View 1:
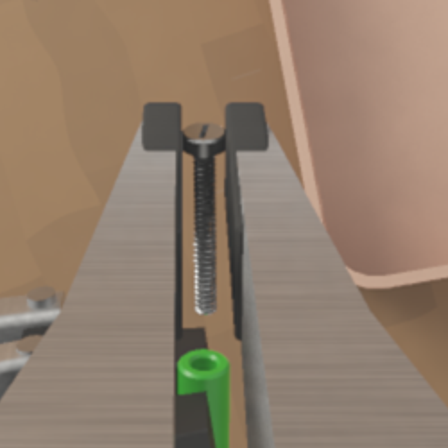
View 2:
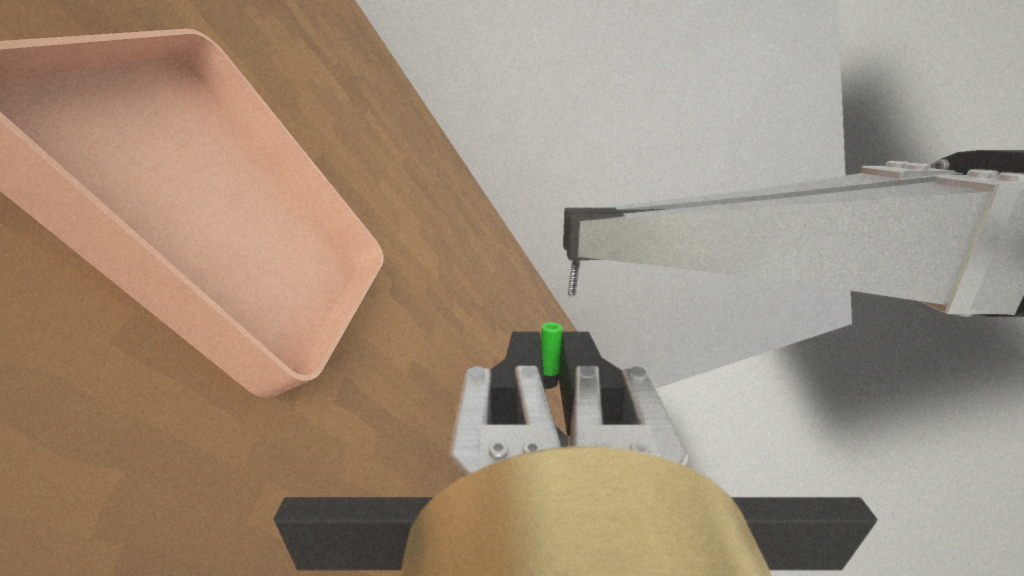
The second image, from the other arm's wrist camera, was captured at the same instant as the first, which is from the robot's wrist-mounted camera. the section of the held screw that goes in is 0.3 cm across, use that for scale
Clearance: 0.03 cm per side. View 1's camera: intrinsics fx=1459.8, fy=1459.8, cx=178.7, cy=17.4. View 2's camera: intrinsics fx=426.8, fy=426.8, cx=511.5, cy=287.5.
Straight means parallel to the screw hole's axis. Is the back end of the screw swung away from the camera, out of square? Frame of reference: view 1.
No
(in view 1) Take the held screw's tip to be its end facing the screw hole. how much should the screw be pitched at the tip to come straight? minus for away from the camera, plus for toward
+2°
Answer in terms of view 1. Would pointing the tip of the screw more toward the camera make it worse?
No
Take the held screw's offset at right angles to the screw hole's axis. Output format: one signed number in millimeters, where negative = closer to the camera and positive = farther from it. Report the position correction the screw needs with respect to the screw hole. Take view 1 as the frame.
5.9
